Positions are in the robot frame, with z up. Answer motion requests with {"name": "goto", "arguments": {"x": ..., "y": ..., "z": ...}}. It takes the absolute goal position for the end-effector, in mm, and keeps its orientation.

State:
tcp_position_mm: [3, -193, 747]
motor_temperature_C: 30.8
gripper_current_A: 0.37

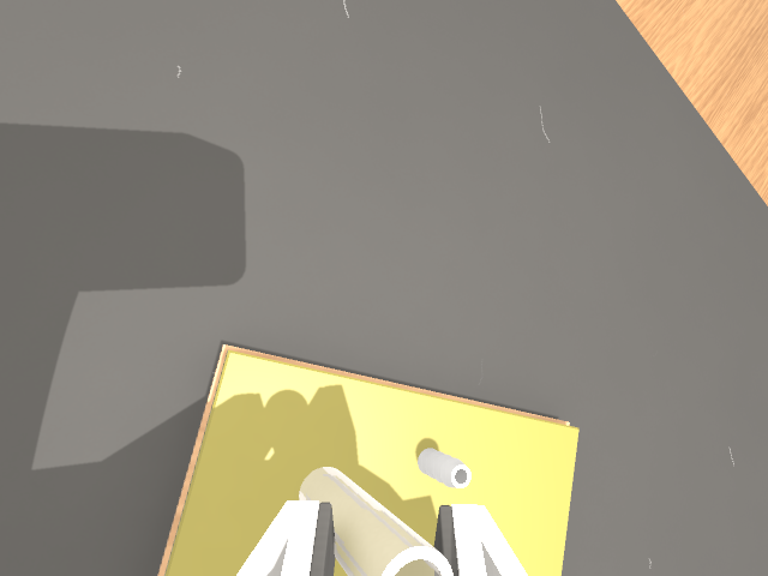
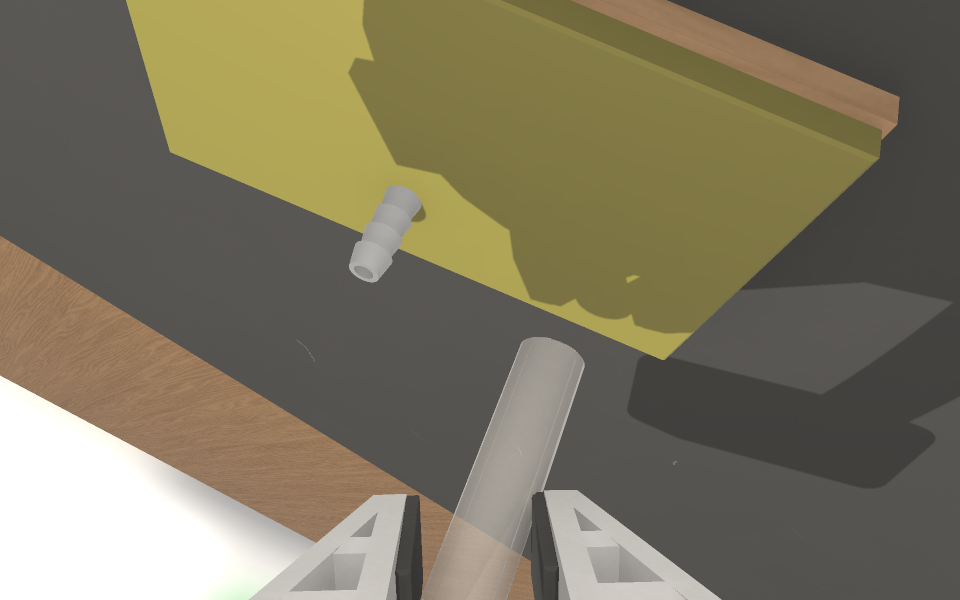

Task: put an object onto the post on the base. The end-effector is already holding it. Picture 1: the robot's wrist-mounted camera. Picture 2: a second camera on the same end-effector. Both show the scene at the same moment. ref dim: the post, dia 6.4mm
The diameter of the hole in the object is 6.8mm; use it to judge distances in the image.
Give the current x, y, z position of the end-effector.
[3, -193, 747]

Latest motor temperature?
30.8 C

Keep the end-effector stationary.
{"name": "goto", "arguments": {"x": 3, "y": -193, "z": 747}}
